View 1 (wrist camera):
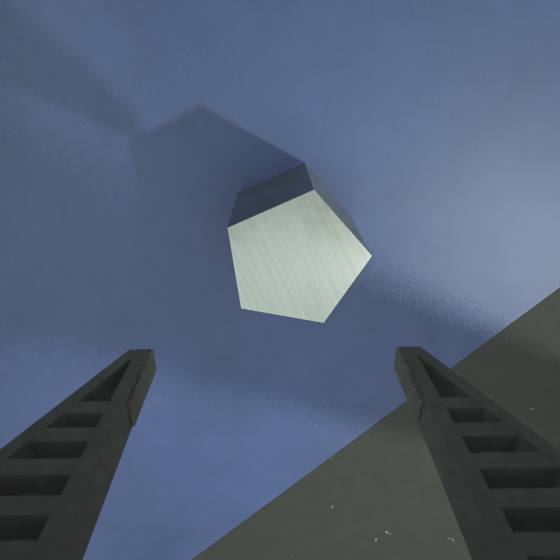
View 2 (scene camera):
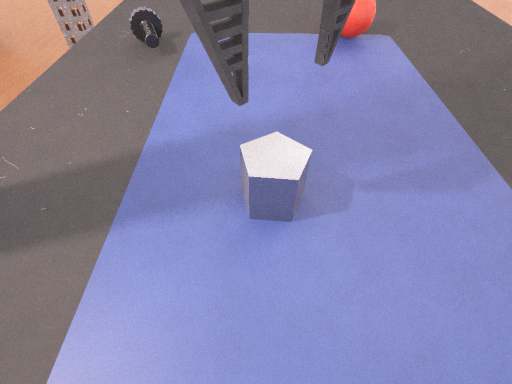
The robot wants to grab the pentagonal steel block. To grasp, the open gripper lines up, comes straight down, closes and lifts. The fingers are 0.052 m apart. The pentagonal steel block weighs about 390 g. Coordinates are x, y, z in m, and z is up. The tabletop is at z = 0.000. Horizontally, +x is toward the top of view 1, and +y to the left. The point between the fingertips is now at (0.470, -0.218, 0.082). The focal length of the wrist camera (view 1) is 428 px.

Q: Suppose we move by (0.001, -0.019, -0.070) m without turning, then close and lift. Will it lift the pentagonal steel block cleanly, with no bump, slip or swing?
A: No
